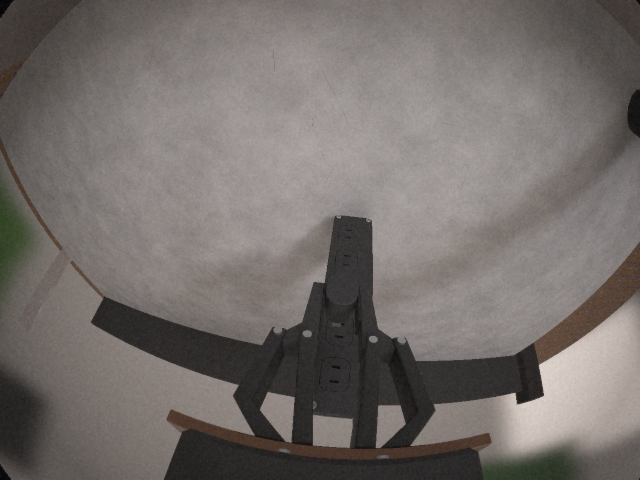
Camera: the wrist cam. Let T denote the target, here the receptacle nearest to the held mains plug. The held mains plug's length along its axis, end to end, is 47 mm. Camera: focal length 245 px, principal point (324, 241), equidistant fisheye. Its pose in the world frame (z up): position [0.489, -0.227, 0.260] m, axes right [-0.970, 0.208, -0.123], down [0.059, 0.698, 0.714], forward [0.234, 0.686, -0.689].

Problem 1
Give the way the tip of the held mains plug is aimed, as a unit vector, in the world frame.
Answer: [0.24, 0.97, -0.01]
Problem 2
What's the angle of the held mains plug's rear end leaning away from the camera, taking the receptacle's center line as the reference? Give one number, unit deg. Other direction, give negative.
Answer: -1
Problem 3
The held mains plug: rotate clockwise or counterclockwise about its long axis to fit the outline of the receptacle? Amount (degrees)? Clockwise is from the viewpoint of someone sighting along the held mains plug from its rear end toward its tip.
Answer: 2° clockwise
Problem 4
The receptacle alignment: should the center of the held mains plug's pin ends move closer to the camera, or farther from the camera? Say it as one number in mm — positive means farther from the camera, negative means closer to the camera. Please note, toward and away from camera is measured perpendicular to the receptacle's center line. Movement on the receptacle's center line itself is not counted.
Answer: 3.7
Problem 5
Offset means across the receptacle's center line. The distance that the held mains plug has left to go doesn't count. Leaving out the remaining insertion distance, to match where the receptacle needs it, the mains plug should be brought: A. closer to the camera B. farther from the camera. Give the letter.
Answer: B
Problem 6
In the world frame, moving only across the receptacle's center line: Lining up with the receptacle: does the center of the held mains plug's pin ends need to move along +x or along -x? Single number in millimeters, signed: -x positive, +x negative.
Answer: 4.5
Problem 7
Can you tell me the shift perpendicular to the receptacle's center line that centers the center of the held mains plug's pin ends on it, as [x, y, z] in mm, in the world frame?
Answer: [-4.5, 1.1, -3.4]
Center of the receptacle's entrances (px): (339, 330)
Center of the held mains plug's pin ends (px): (336, 318)
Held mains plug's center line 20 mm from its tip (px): (338, 306)
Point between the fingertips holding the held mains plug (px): (340, 292)
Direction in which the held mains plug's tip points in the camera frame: [-0.03, 0.68, 0.73]
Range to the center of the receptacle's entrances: 22.3 cm
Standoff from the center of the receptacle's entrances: 29.8 mm
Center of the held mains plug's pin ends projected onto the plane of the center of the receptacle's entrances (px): (334, 332)
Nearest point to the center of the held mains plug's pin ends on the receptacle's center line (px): (343, 315)
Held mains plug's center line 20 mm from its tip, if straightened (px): (339, 306)
